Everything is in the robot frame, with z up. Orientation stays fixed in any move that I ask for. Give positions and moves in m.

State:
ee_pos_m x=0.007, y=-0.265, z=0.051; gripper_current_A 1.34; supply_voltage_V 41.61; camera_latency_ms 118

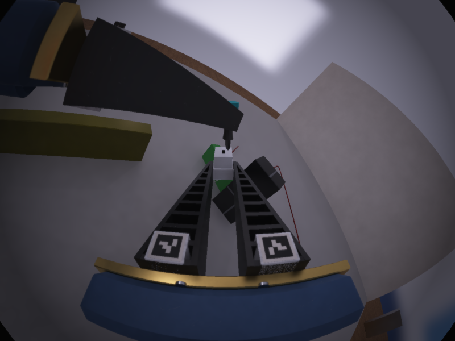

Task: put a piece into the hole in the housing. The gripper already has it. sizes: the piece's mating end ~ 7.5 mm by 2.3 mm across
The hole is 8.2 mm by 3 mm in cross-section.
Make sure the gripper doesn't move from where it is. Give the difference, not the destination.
x=0.000, y=0.000, z=0.000
